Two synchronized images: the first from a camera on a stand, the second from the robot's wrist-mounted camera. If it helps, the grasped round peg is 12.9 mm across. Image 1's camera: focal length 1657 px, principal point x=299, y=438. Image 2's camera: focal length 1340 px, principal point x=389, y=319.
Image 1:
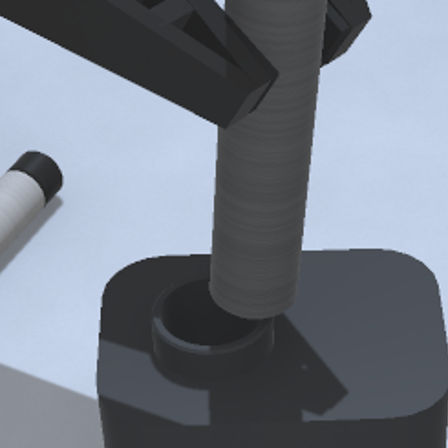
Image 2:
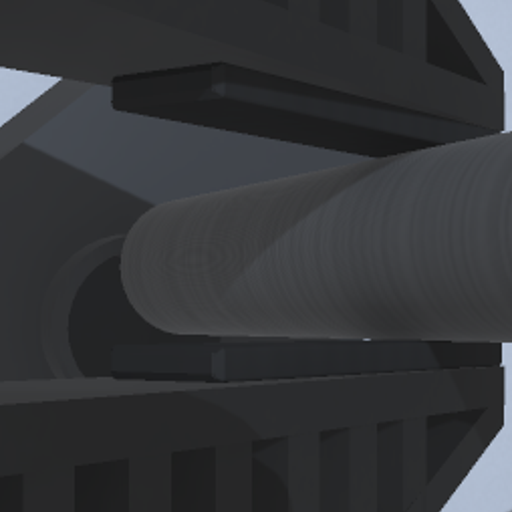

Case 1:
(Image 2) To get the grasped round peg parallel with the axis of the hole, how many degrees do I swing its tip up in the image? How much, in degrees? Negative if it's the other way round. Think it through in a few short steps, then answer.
Tip at x=179, y=267
50 mm back along its center line: x=470, y=242
If it were straight, that would be at x=417, y=277
The difference has a component of 43.2 px up in the image
At about 15.58 px/mm, that's 43.2 / 15.58 = 2.8 mm
Its back end leans asin(2.8 / 50) = 3° that way, so its tip points down in the image
=> +3
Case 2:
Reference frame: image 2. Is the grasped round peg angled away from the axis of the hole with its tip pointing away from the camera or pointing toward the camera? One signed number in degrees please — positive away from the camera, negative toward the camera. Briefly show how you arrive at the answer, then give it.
Tip at x=179, y=267
50 mm back along its center line: x=470, y=242
If it were straight, that would be at x=417, y=277
The difference has a component of 50.5 px away from the camera
At about 13.72 px/mm, that's 50.5 / 13.72 = 3.7 mm
Its back end leans asin(3.7 / 50) = 4° that way, so its tip points toward the camera
=> -4
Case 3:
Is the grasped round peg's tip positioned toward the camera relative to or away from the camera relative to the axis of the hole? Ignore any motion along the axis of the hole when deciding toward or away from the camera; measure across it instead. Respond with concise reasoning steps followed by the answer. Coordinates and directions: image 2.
Image 2: tip at x=179, y=267, hole at x=146, y=327
Image 1: tip at x=252, y=295, hole at x=211, y=311
Let g be the gap along the axis, d the offset away from image 2's camera, and s the offset downward in image 2
s ≈ -6.1 mm
In image 2 it looks 2.0 mm out along the axis: 0.28 g + 0.96 d + 0.08 s = 2.0
In image 1 it looks 1.9 mm out along the axis: 0.76 g - 0.49 d - 0.43 s = 1.9
Solving: g = 0.6 mm, d = 2.4 mm
=> away
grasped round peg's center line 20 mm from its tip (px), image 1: x=261, y=186
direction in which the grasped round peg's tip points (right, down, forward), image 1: [-0.08, 0.70, 0.71]
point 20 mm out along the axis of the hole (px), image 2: x=214, y=340
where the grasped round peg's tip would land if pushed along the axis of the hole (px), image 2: x=178, y=267
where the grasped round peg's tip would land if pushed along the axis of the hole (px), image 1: x=253, y=299
